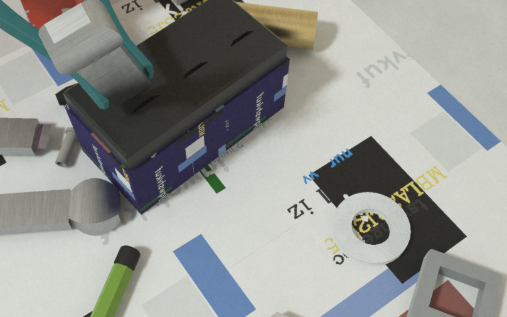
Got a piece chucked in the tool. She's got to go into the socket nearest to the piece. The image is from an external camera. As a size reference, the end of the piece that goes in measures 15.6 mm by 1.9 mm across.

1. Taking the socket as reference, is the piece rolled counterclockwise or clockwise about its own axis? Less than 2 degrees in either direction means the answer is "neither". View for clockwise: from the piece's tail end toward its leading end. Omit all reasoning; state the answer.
clockwise
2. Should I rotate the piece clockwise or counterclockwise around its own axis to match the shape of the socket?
counterclockwise
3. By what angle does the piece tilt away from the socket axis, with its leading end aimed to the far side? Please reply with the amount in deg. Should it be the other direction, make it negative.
16.7
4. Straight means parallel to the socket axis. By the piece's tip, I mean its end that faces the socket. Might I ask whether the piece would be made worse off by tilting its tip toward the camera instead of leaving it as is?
No
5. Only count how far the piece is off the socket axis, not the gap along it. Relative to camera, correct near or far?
Near
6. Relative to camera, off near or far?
Far
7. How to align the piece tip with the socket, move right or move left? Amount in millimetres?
right, 4 mm
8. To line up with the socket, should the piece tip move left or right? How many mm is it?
right, 4 mm
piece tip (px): [134, 94]
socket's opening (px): [145, 102]
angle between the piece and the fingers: 86.0 degrees
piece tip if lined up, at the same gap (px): [143, 96]
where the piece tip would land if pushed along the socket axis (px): [136, 100]
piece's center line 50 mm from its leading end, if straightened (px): [116, 15]
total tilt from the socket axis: 20.6 degrees
